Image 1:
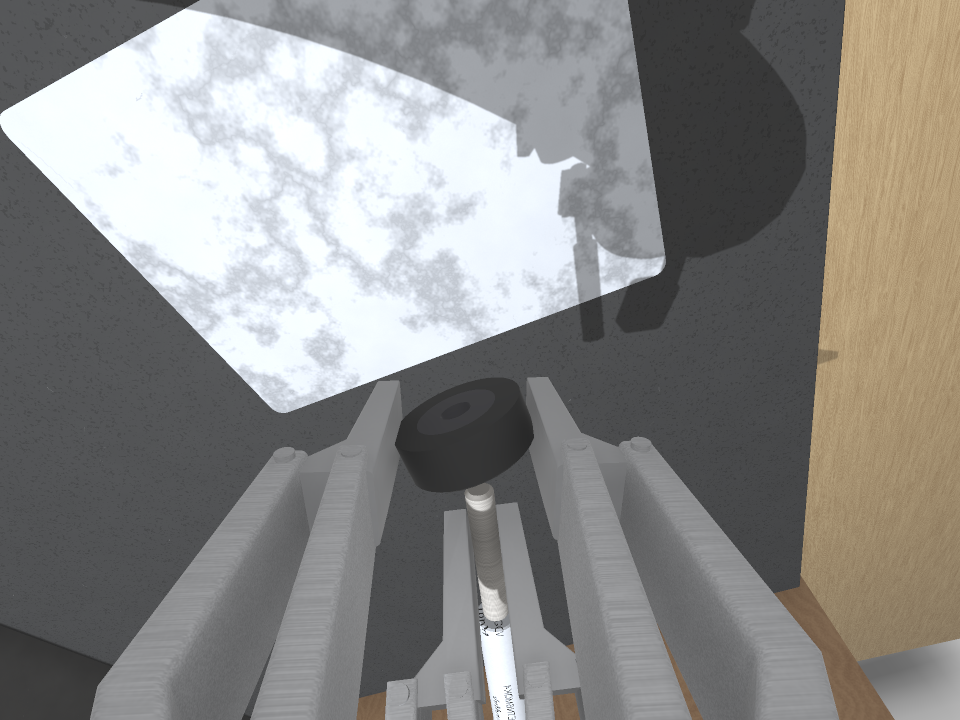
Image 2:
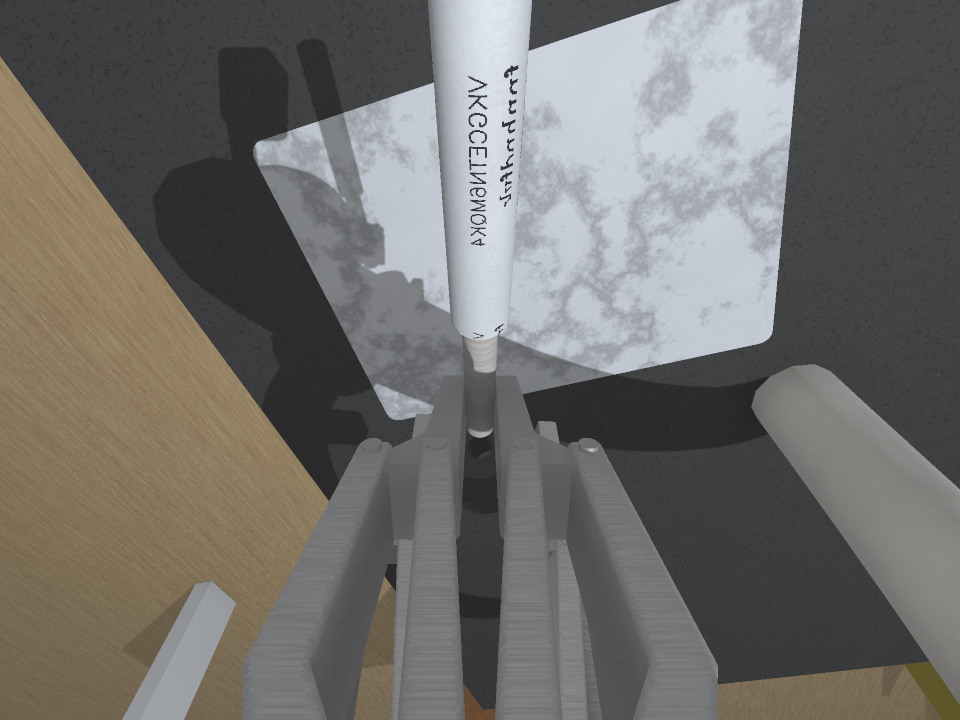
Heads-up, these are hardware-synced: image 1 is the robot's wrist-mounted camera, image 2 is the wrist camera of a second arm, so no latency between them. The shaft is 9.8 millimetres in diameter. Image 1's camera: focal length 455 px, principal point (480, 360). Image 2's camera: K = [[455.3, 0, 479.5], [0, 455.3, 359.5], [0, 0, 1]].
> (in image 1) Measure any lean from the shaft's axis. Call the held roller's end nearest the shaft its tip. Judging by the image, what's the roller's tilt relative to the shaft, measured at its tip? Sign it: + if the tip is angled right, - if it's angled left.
14°
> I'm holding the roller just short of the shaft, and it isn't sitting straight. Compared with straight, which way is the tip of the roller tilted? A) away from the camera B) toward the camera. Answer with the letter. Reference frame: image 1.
B
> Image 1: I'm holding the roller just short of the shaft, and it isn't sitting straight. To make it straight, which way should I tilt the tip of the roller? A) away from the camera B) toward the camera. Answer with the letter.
A
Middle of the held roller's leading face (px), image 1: (473, 450)
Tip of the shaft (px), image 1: (478, 488)
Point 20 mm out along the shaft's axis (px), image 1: (471, 436)
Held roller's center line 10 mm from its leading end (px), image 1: (461, 423)
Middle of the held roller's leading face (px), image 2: (479, 446)
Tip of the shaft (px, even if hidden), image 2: (479, 427)
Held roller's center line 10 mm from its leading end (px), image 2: (486, 457)
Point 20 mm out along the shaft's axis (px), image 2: (479, 453)
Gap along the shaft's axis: 14.8 mm
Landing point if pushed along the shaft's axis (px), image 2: (479, 427)
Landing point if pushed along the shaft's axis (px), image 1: (478, 488)
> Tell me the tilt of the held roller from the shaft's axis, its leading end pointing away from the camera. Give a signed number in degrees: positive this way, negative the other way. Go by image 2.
-2
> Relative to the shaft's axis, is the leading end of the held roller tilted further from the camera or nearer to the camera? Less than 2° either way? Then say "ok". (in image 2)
Nearer
